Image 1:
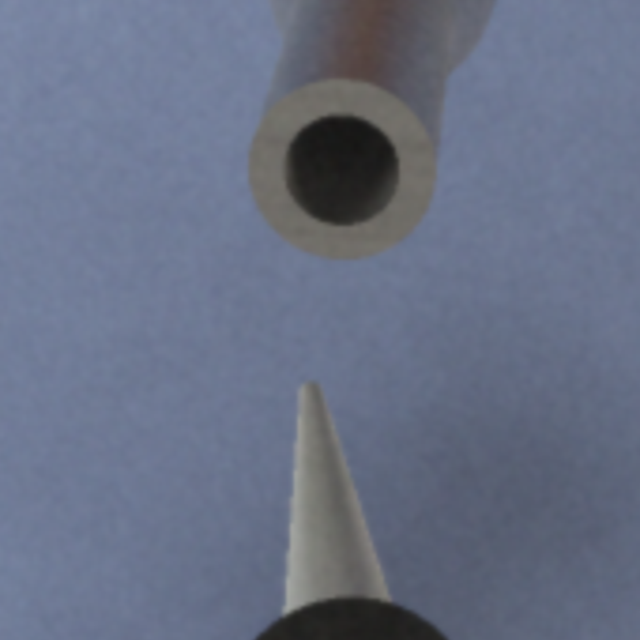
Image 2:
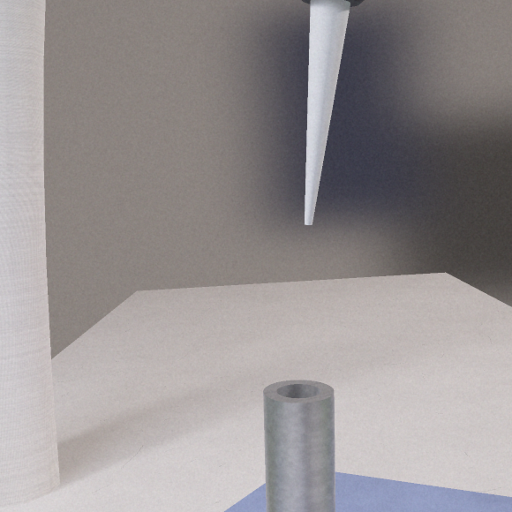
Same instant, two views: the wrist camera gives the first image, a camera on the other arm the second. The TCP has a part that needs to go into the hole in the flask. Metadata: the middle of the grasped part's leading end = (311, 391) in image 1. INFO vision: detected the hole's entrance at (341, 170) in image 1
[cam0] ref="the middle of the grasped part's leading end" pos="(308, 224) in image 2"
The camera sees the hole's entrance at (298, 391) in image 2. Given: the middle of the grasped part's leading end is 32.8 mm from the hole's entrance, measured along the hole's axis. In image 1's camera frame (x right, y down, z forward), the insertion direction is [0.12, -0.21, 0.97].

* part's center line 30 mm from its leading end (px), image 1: (338, 611)
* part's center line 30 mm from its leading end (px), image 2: (324, 57)
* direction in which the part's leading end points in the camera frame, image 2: [-0.09, 0.99, 0.13]
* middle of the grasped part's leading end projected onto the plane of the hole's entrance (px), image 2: (311, 397)
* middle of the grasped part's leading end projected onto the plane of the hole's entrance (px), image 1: (343, 226)

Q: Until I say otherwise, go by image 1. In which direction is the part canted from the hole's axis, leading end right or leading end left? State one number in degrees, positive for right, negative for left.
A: -7

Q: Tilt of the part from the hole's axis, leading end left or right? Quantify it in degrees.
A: left, 7°

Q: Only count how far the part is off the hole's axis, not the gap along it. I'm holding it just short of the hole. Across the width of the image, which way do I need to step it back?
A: To the left.

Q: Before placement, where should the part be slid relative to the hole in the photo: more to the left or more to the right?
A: It should be slid more to the left.

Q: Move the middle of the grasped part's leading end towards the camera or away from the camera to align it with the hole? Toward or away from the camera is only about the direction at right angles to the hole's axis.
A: towards

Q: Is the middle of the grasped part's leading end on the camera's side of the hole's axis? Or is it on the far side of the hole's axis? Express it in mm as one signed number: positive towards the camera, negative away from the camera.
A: -4.2

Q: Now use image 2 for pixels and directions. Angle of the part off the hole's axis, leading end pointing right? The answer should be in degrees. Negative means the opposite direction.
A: -7
